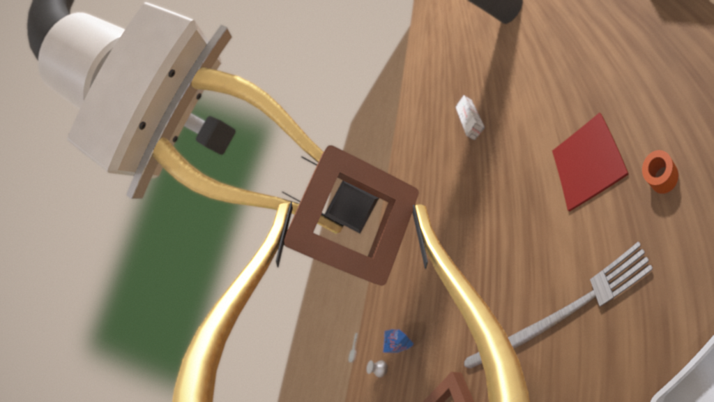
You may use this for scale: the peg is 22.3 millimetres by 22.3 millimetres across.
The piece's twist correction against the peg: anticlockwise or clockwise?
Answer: The twist correction is clockwise.
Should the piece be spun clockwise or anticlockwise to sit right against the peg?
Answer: clockwise
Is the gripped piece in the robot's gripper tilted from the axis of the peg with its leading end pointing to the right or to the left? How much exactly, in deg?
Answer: Left, 17°
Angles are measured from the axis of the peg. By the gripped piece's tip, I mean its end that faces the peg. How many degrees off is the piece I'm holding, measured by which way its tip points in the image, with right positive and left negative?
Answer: -17°
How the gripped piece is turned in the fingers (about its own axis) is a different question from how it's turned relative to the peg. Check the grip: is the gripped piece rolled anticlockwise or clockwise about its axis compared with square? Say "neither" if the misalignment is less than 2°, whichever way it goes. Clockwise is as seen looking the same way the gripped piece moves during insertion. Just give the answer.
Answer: Clockwise
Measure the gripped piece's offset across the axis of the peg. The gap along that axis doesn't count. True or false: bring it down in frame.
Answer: False
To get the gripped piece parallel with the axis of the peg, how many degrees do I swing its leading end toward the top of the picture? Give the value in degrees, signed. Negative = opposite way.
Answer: 5
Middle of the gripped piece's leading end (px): (350, 217)
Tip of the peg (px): (351, 206)
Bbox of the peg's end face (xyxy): [328, 182, 374, 229]
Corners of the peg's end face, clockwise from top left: (344, 182), (374, 199), (358, 229), (328, 213)
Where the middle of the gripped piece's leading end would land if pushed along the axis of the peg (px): (351, 217)
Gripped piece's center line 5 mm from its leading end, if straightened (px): (350, 217)
